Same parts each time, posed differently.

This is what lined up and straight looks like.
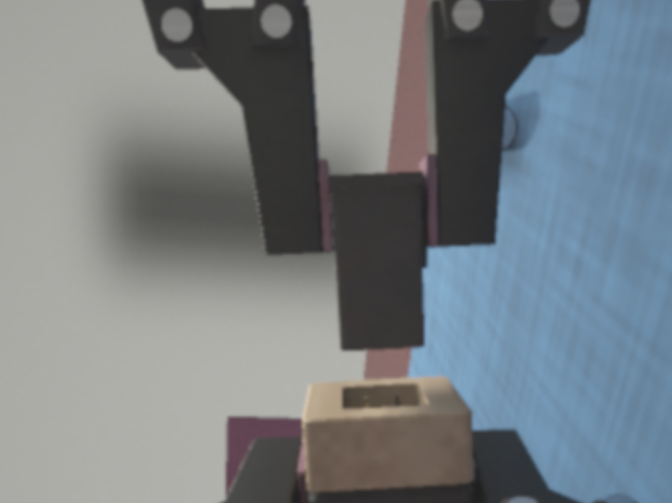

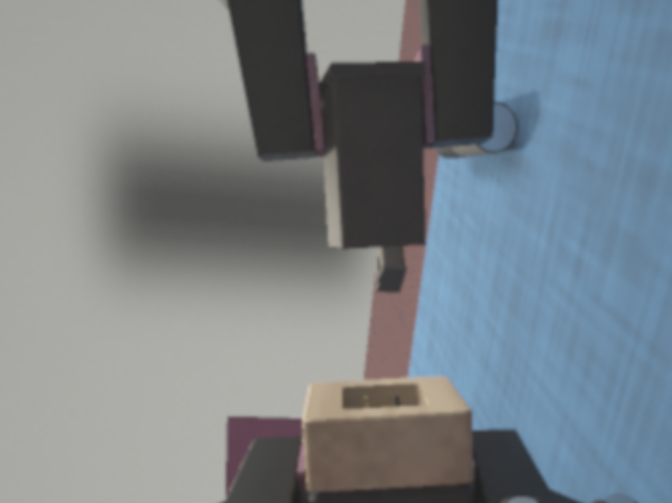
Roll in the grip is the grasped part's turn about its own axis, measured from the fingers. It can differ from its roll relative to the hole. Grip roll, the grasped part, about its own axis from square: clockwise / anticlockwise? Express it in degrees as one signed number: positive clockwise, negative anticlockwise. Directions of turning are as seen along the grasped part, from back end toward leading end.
-7
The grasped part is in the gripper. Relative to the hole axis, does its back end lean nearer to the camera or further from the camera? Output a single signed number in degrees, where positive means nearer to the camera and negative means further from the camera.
0
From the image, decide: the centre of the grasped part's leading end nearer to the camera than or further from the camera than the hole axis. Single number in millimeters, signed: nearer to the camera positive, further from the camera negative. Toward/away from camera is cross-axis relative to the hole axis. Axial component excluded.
-2.7
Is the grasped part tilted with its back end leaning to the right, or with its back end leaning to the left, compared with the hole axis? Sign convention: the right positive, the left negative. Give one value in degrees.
0
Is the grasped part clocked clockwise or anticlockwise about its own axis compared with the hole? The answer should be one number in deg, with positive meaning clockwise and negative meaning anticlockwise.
-7
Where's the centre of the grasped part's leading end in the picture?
(375, 246)
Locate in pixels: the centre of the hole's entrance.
(382, 395)

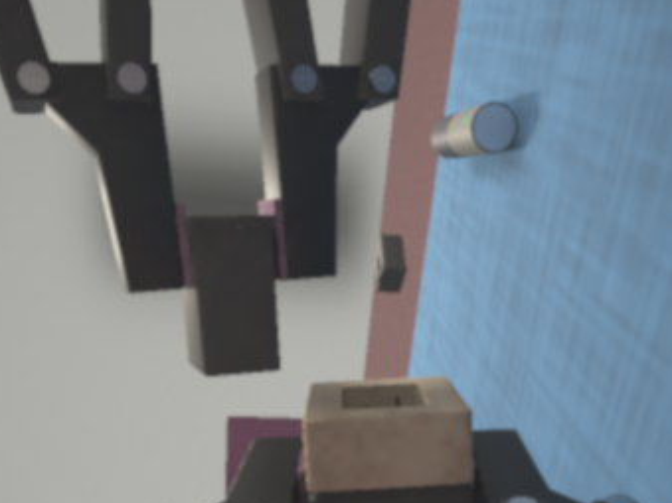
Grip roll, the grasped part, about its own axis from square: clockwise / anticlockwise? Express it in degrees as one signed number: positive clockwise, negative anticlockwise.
0
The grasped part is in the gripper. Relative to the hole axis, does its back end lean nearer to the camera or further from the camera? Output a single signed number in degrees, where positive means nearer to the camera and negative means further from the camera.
-1
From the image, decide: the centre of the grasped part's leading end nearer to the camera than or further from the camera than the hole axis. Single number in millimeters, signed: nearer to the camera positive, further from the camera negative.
-14.8
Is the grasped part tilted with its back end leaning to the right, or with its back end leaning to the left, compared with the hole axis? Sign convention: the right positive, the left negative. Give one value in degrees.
+1
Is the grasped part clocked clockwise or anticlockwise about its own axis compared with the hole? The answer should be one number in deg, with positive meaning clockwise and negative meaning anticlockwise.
-19
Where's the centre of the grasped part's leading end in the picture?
(233, 367)
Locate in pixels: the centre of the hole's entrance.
(382, 395)

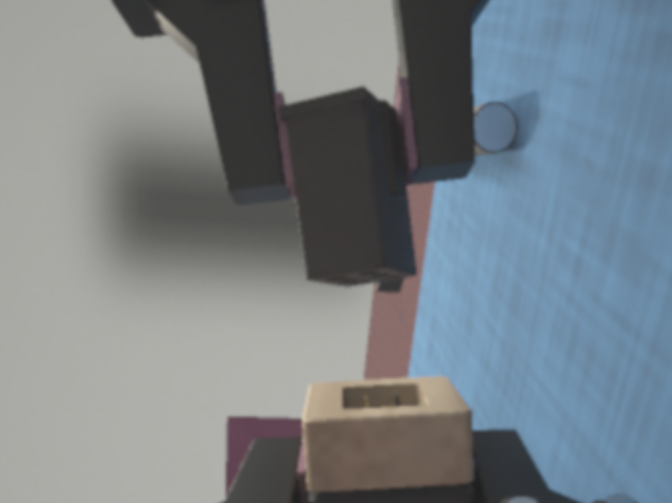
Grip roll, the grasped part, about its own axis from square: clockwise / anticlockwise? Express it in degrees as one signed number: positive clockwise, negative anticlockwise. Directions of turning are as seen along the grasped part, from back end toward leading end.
+20
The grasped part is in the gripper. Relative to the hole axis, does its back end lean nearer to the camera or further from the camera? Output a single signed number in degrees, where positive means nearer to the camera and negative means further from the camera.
-9
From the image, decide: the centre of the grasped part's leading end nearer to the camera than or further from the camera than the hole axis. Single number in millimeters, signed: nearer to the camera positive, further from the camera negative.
+0.1
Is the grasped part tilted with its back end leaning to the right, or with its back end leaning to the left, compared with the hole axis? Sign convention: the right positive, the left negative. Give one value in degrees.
-4
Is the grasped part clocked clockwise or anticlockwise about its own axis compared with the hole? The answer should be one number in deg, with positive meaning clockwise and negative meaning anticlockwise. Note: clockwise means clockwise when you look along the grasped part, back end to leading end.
+20
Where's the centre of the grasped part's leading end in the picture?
(364, 278)
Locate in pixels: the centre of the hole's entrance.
(382, 395)

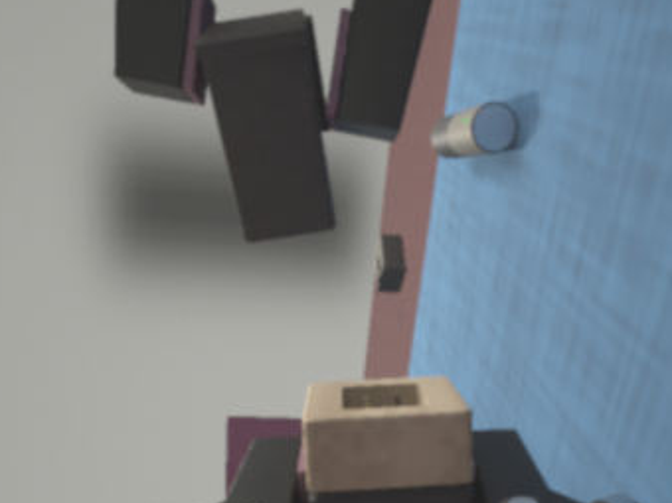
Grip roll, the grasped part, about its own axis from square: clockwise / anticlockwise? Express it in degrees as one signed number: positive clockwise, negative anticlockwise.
-6
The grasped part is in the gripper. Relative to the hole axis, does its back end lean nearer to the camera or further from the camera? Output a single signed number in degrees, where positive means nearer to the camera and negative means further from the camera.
+20
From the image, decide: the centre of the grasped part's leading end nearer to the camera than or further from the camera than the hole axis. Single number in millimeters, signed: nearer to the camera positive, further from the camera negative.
+6.7
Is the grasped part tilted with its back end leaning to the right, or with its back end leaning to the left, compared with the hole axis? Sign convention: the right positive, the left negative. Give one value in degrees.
-6
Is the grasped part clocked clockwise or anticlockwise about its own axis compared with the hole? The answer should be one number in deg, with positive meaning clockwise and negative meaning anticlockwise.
-1
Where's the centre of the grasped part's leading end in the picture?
(290, 215)
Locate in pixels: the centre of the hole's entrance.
(382, 395)

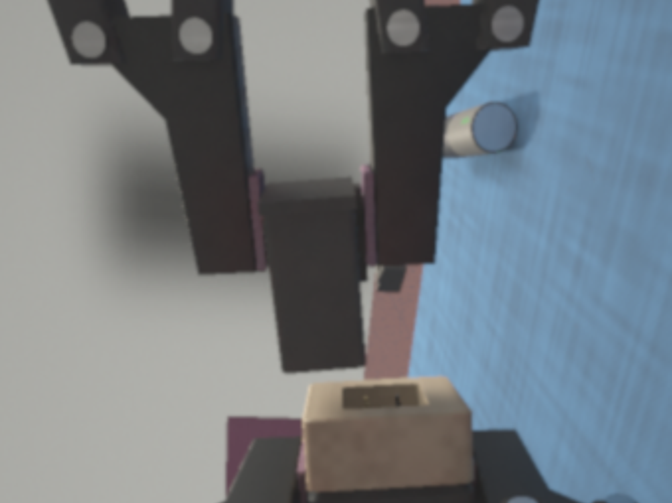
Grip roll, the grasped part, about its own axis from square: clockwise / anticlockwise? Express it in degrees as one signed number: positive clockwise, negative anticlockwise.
0
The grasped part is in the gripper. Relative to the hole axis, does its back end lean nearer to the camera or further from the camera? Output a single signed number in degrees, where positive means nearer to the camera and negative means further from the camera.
+11
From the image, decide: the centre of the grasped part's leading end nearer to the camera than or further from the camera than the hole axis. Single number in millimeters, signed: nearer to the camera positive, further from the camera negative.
+0.7
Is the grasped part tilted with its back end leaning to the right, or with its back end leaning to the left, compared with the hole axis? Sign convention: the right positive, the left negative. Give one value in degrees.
-2
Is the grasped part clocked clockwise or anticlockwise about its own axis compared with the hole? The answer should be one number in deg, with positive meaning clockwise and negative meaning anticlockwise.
0
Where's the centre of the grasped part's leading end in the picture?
(324, 351)
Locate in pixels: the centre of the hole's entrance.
(382, 395)

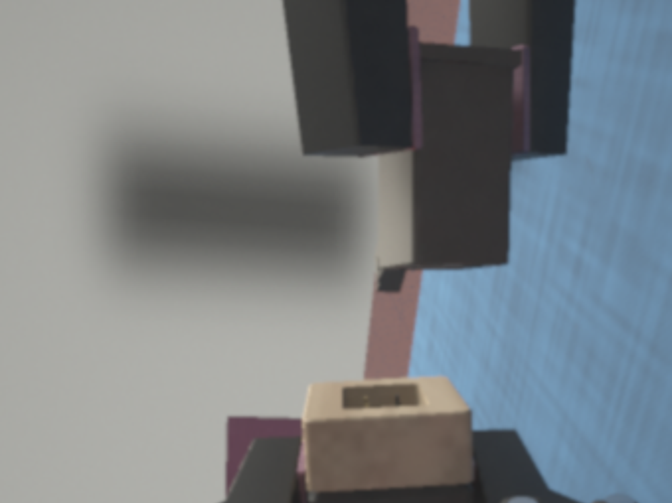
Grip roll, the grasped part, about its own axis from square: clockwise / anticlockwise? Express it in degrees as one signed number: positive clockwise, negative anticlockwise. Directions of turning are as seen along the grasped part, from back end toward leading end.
+27
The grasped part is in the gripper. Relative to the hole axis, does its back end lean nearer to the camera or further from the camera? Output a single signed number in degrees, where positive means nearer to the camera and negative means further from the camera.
-5
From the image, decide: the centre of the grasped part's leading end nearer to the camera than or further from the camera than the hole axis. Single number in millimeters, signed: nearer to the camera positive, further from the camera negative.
+20.5
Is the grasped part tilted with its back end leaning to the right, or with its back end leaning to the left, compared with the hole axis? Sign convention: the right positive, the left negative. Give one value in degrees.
+2
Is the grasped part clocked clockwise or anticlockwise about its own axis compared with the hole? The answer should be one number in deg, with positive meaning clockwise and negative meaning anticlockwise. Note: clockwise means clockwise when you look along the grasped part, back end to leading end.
-12
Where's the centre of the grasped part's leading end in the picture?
(440, 267)
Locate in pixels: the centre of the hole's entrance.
(382, 395)

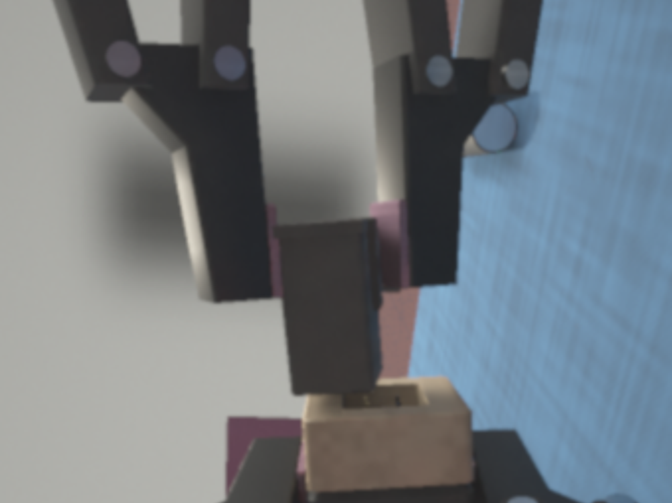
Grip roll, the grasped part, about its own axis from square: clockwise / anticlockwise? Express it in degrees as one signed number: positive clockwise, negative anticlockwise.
+29
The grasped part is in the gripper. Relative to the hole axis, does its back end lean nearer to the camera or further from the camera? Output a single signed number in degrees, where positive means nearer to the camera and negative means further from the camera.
+2
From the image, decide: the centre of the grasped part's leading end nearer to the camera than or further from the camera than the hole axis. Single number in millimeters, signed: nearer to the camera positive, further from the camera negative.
+0.5
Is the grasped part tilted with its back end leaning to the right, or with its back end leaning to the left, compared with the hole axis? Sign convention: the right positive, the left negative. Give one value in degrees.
-2
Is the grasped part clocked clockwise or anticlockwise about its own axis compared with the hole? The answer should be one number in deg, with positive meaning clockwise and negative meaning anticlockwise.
+7
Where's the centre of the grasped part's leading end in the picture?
(339, 381)
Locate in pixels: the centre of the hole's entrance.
(382, 395)
